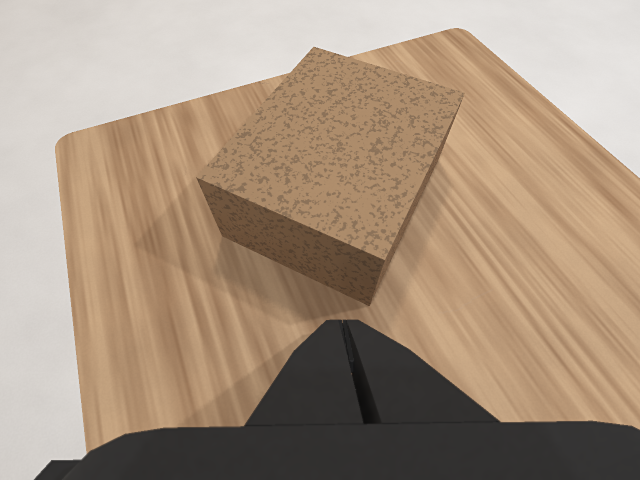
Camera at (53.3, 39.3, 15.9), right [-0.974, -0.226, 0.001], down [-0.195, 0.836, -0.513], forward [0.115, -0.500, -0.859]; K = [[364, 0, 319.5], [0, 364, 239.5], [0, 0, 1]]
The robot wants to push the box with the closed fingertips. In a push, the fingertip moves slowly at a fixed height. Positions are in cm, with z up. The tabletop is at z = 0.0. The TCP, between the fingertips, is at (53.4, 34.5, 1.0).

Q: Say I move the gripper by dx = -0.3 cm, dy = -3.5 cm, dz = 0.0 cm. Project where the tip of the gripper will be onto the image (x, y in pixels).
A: (363, 254)

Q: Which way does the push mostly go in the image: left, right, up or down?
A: up

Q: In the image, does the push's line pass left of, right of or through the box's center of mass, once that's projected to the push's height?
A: Right of it

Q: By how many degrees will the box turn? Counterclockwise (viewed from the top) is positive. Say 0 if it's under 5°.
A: 9

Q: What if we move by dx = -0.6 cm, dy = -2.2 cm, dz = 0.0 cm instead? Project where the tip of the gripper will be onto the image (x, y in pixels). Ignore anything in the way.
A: (364, 280)
